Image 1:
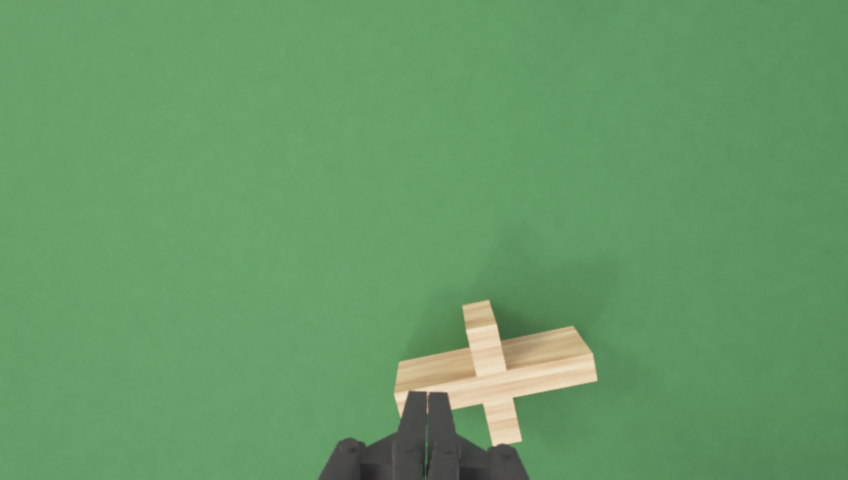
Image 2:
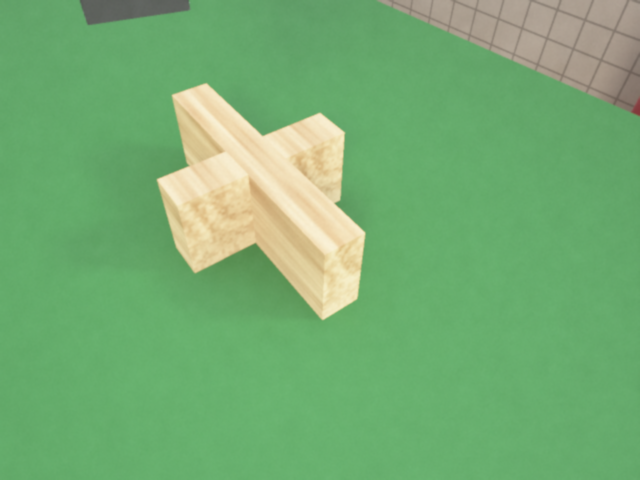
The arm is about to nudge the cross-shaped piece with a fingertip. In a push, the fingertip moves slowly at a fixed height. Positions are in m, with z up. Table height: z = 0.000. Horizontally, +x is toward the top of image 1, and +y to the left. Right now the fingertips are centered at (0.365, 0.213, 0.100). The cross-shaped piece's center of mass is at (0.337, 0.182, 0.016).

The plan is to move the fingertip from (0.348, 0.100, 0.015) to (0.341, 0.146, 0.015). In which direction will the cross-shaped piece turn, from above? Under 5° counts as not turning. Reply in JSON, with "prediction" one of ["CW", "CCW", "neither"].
{"prediction": "neither"}
